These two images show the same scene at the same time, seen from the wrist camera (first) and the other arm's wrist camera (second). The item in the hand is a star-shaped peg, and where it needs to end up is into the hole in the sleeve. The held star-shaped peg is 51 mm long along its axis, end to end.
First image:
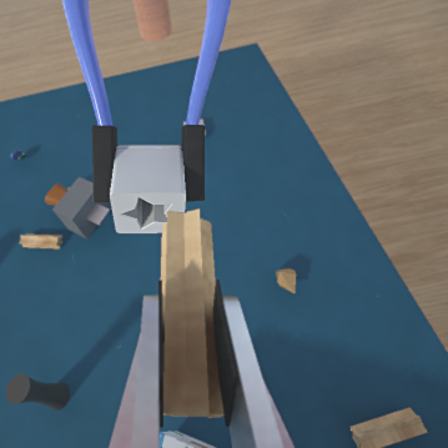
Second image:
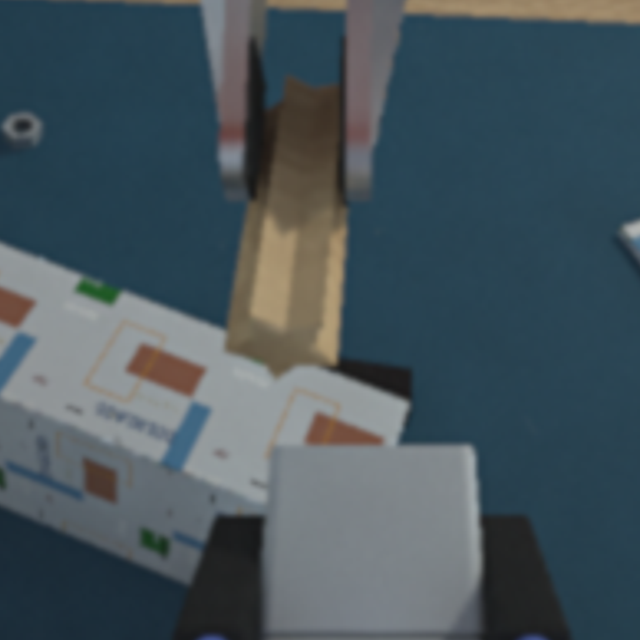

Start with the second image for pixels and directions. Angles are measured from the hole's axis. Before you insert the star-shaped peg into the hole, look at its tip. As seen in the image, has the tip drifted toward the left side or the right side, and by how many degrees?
The left side, 2 degrees

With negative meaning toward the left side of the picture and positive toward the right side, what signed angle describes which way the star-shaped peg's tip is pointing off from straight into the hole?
-2°

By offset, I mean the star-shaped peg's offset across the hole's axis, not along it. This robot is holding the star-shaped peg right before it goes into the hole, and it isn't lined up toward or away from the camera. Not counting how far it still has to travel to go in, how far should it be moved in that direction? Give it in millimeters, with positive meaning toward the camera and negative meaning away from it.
-15 mm

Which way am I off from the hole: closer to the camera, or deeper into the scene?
Closer to the camera.

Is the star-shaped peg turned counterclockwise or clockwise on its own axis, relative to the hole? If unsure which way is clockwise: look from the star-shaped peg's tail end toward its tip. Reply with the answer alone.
counterclockwise

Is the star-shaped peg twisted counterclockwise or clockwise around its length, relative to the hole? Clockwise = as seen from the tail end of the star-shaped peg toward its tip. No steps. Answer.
counterclockwise

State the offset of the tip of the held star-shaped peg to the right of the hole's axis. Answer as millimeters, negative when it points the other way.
-14

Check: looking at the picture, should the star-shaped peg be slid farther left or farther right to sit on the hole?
Farther right

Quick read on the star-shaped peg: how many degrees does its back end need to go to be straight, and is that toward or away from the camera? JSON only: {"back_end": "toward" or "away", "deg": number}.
{"back_end": "toward", "deg": 6}

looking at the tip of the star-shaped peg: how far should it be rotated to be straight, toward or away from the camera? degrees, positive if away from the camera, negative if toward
+6°

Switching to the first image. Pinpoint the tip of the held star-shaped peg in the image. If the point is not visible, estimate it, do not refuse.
(185, 218)

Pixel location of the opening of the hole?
(148, 214)

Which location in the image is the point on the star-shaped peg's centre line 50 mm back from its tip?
(188, 408)

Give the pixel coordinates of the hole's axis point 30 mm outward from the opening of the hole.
(147, 290)

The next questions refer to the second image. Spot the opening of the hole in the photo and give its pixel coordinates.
(371, 482)

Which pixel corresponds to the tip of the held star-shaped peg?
(281, 351)

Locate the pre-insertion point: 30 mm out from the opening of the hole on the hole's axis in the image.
(371, 300)

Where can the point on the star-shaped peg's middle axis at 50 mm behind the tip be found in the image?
(310, 110)

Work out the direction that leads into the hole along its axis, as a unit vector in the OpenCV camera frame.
[0.00, 0.74, -0.67]

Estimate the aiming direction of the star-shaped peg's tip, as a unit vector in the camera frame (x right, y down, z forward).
[-0.04, 0.66, -0.75]

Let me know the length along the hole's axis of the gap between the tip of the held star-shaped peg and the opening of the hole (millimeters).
13 mm

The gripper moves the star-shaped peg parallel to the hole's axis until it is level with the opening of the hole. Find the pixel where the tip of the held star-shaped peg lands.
(275, 438)

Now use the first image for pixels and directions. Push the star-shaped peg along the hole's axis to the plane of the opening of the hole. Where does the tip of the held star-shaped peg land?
(183, 188)

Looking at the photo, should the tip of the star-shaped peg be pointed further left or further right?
It should be pointed further left.

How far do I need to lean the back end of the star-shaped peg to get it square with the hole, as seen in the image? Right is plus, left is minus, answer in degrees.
2°

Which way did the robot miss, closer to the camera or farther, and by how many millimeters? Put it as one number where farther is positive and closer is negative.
-15 mm

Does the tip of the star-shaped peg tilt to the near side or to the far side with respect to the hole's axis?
near side
